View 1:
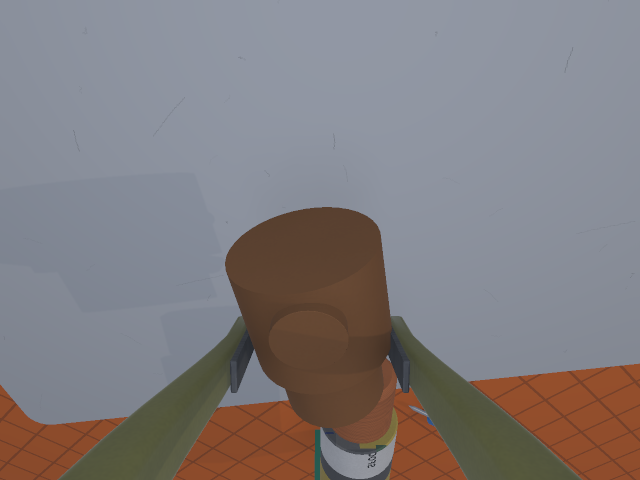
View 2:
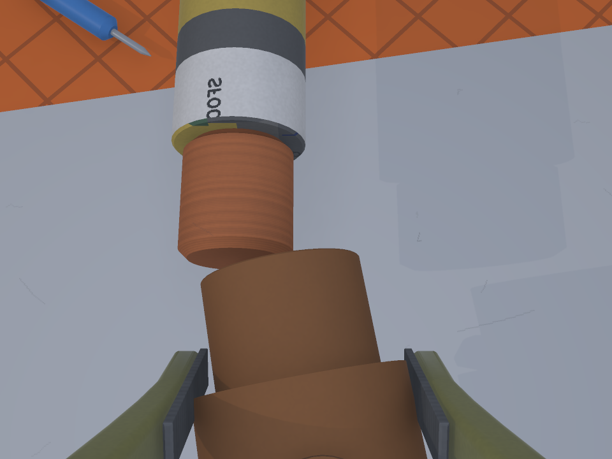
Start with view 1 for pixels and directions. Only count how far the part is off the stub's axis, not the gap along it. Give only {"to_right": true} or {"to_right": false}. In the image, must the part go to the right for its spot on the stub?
{"to_right": true}
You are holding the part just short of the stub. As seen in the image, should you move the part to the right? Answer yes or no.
Yes
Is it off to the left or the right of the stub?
left
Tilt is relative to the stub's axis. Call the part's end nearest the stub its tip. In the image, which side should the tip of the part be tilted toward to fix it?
Left
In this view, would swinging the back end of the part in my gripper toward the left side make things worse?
Yes
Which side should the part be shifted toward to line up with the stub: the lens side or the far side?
the far side
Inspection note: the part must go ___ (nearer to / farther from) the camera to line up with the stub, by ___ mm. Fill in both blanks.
Farther from, 11 mm
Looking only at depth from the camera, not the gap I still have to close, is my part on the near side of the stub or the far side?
It's on the near side.
